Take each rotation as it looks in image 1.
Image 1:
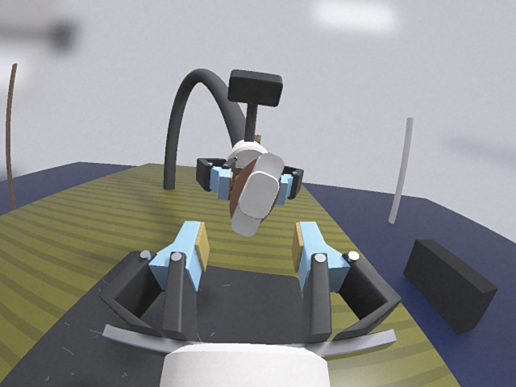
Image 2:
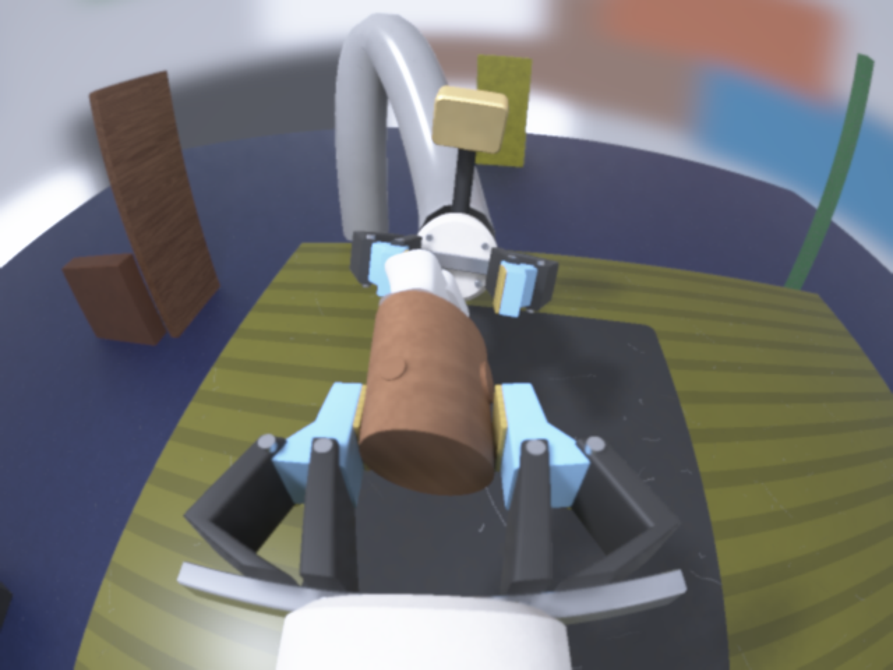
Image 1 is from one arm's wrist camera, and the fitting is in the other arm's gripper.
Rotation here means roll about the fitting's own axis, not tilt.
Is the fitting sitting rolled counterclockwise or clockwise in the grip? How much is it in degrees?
clockwise, 18°
